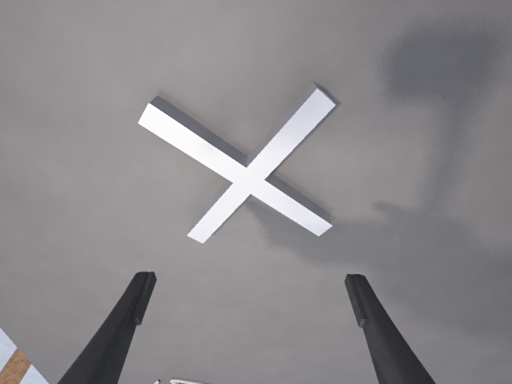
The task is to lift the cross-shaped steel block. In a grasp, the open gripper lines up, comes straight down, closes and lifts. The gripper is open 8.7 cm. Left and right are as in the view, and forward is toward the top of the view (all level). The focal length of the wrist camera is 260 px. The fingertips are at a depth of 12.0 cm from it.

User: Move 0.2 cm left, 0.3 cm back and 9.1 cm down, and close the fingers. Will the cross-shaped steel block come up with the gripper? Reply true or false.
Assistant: true
